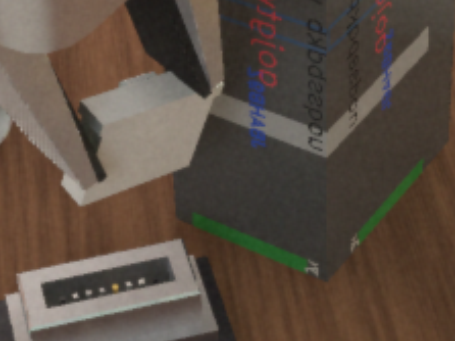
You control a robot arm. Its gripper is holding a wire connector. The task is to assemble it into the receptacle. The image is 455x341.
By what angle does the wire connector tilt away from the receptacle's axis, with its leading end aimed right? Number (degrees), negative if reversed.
-16
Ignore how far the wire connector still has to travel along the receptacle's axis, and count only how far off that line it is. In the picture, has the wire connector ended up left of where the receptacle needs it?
No
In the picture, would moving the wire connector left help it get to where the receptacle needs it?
Yes
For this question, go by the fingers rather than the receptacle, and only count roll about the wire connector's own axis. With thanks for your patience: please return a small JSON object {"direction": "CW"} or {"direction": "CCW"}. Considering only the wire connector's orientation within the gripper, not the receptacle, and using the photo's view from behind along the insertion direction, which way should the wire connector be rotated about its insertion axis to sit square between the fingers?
{"direction": "CCW"}
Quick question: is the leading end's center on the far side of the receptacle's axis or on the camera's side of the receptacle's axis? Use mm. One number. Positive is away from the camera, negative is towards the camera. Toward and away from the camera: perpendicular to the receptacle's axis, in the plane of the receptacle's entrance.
0.2
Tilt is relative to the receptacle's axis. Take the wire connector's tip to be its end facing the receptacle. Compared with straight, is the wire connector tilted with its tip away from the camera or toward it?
It's tilted with its tip toward the camera.
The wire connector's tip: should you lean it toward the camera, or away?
away
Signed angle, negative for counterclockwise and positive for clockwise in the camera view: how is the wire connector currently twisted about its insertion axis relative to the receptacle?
-23°
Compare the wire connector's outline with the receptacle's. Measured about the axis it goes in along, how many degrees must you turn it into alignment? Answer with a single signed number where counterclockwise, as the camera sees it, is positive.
-23 degrees
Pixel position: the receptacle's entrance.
(108, 282)
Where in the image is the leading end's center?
(125, 176)
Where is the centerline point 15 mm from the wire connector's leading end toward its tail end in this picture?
(152, 96)
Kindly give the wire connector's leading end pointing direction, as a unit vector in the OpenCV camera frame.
[-0.27, 0.72, 0.64]
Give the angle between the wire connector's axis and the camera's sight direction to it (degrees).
47°
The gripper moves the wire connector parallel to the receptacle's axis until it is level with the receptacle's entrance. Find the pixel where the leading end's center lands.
(133, 278)
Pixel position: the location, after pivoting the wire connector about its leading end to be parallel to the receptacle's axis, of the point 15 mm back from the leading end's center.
(120, 99)
